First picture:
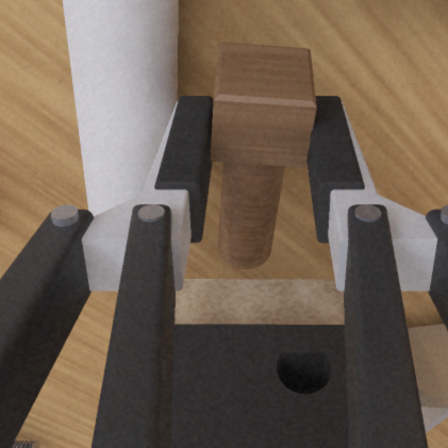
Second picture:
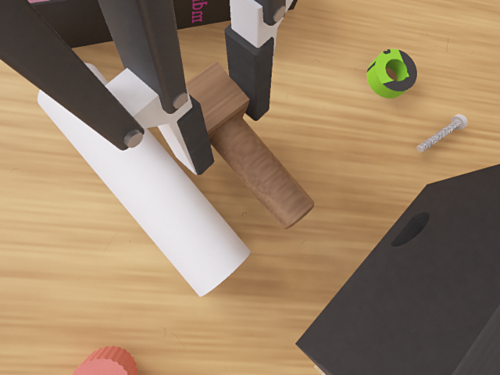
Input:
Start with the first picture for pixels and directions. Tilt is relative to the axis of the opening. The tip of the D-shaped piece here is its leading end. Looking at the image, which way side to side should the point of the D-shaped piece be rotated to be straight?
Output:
Right
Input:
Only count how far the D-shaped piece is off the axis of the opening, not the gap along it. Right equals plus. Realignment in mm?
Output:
19 mm
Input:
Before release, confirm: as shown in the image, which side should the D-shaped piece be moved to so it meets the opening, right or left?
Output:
Right
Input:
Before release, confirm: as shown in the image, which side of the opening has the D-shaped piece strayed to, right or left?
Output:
Left
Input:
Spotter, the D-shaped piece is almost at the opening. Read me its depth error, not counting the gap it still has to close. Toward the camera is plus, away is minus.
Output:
-22 mm
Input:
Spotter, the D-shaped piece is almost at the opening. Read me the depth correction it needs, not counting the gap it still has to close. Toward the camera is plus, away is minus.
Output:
+22 mm
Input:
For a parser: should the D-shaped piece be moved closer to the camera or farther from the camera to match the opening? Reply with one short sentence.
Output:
It should be moved closer to the camera.
